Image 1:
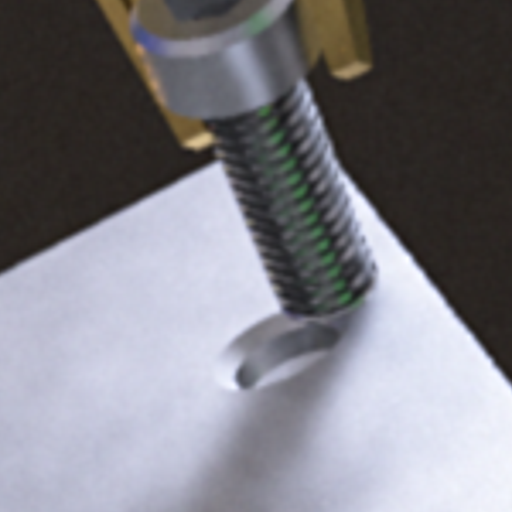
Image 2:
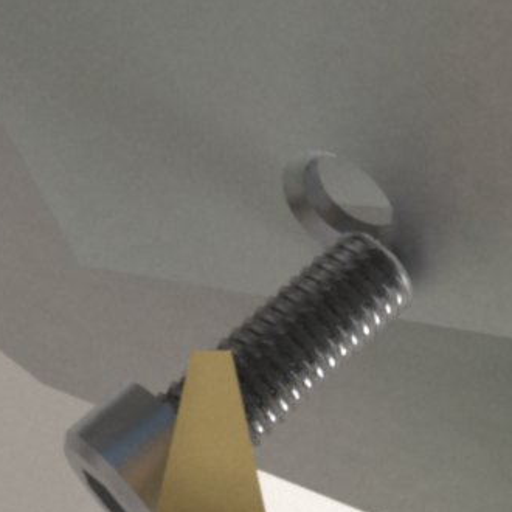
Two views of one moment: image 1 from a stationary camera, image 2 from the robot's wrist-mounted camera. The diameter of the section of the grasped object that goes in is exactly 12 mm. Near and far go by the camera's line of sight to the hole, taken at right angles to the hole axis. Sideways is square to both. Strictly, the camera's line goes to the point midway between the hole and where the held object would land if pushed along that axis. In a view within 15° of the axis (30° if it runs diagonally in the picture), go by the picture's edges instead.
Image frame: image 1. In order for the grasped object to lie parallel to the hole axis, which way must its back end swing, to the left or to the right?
Left
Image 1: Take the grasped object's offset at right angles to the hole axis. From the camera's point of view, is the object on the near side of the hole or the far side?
The far side.
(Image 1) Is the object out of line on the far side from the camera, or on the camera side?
On the far side from the camera, 4.3 mm.
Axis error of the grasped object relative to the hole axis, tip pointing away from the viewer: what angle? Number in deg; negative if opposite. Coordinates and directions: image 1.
12
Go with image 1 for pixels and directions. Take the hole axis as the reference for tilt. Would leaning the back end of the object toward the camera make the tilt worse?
Yes
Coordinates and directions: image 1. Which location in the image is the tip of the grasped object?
[329, 290]
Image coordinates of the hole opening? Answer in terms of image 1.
[280, 345]
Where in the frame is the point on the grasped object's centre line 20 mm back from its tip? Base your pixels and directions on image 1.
[274, 151]
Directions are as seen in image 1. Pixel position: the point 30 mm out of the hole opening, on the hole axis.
[168, 115]
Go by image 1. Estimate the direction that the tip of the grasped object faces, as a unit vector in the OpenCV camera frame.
[0.33, 0.75, 0.57]
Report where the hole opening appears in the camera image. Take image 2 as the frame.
[338, 207]
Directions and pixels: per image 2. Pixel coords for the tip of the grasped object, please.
[377, 268]
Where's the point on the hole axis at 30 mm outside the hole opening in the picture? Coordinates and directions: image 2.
[183, 372]
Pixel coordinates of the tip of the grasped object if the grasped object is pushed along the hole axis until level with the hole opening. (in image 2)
[383, 261]
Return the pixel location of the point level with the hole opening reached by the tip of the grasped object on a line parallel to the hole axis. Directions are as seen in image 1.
[334, 300]
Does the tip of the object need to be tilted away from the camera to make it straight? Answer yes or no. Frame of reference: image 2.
yes
